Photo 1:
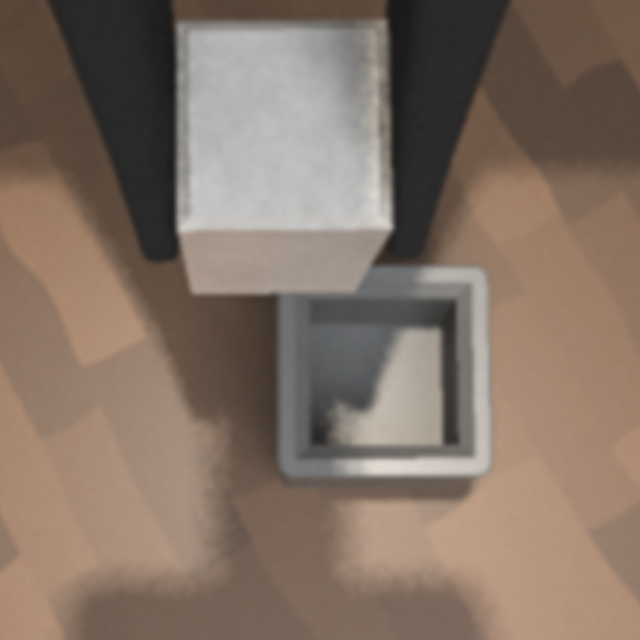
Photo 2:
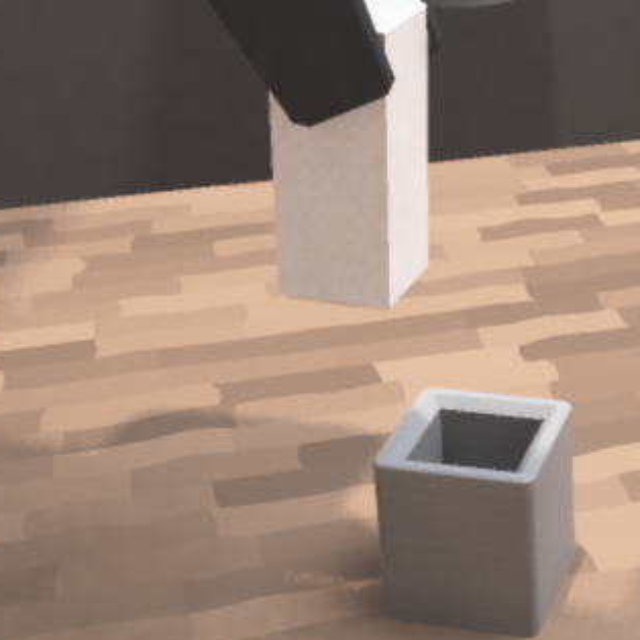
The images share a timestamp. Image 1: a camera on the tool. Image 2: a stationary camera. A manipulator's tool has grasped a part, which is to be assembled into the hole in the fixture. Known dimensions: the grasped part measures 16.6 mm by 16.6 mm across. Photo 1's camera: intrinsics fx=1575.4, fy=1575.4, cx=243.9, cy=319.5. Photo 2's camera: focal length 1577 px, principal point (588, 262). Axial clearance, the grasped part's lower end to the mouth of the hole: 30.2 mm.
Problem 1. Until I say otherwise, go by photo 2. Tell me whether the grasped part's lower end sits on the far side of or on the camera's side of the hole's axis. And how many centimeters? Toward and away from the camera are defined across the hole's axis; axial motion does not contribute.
camera's side, 0.79 cm

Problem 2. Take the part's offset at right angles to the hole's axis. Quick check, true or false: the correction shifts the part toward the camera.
False

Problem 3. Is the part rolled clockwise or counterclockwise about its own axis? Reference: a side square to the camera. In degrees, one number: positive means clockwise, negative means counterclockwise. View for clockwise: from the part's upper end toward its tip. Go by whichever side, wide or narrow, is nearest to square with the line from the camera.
21.5

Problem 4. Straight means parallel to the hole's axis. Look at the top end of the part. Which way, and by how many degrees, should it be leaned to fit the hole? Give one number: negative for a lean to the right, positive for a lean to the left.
+3.1°
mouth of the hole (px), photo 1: (384, 369)
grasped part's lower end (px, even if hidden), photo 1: (272, 214)
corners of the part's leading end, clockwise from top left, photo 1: (200, 145), (341, 144), (344, 284), (201, 285)
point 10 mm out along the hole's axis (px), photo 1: (389, 359)
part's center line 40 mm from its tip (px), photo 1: (283, 125)
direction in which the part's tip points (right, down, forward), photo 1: [-0.01, 0.11, 0.99]
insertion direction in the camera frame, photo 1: [0.03, 0.15, 0.99]
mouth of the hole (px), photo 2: (474, 431)
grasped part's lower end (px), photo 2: (355, 285)
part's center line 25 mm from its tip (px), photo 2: (351, 120)
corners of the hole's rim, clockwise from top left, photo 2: (439, 399), (544, 409), (513, 466), (401, 453)
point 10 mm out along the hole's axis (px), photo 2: (471, 375)
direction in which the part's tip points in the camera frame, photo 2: [-0.03, 0.92, 0.38]
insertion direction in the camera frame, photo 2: [0.02, 0.92, 0.40]
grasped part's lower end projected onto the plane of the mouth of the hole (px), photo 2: (370, 465)
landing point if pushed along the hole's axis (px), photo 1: (274, 268)
